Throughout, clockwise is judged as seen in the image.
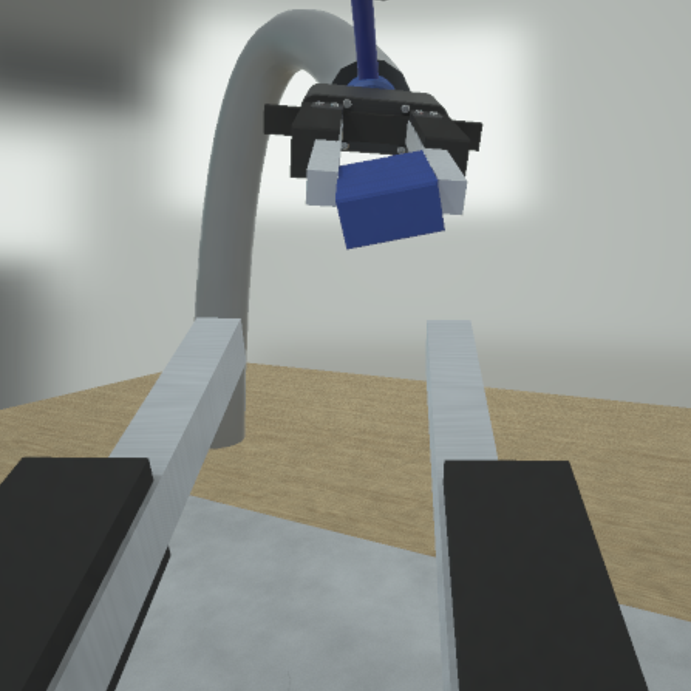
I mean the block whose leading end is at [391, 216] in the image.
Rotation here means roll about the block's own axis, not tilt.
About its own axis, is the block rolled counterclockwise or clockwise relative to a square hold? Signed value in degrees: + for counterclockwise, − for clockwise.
15
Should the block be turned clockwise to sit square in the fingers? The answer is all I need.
yes
